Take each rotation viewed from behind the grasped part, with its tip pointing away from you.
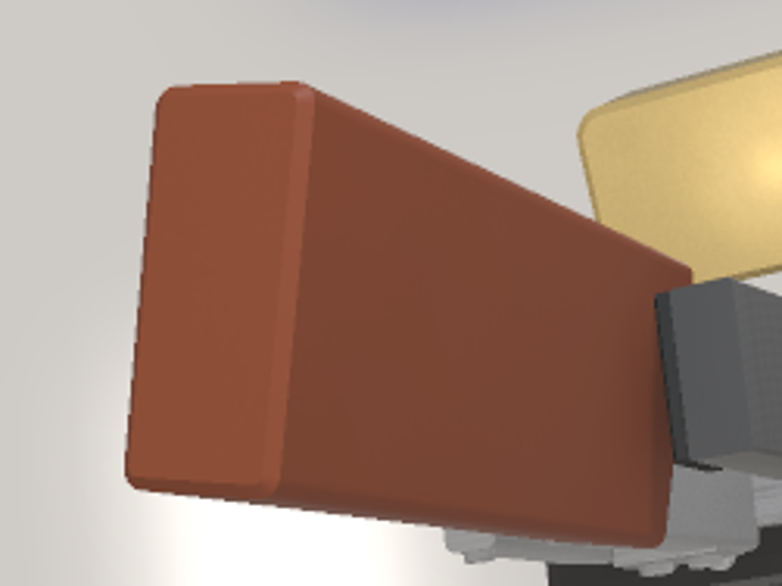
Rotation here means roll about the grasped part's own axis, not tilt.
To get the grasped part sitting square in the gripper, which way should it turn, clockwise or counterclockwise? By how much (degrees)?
14° clockwise
